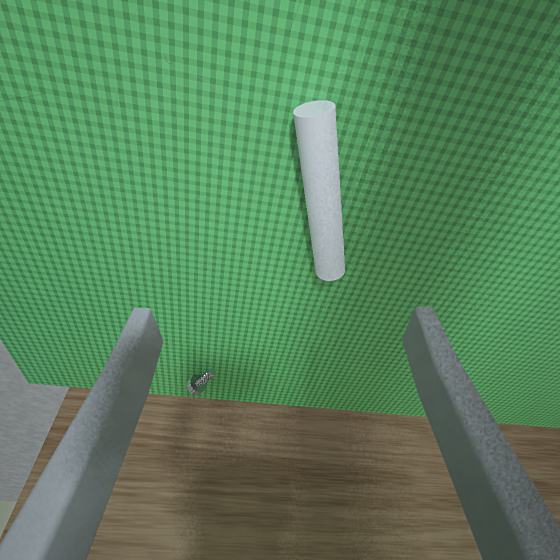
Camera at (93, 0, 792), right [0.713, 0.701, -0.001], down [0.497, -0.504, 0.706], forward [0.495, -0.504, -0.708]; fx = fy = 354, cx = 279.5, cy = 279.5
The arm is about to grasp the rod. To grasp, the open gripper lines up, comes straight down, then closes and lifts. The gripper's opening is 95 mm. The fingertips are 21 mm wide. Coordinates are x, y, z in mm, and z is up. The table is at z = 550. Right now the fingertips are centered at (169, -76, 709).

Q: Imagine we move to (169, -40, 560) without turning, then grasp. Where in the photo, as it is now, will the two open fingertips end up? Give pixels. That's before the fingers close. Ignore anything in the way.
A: (246, 111) and (398, 110)

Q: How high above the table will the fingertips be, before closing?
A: 10 mm

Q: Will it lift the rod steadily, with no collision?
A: Yes

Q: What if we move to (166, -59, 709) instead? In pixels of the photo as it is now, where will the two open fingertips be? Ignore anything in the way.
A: (176, 302) and (445, 301)

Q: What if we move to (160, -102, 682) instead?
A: (124, 297) and (332, 296)

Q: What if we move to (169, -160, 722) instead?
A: (57, 427) and (257, 426)

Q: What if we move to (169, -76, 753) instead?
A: (121, 445) and (446, 445)

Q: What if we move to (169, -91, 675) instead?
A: (158, 282) and (361, 281)

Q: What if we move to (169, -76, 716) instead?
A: (153, 341) and (412, 340)

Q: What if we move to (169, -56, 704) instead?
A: (189, 292) and (453, 291)

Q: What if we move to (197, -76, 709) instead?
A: (216, 355) and (443, 354)
